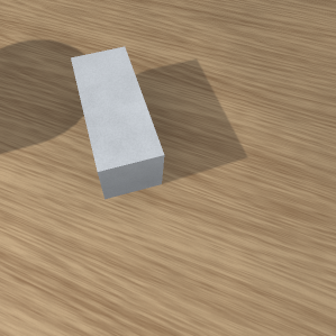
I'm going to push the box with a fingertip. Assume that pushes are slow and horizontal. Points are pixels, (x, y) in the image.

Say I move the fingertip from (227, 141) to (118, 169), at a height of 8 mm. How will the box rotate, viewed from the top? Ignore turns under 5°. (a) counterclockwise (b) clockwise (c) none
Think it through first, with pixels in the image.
In the image, it goes mostly left.
The center of mass is at (115, 119). Projected to the push's height, it's at (116, 127).
The push's line passes below the center of mass.
Pushing left, below the center of mass, turns it clockwise.
Answer: b
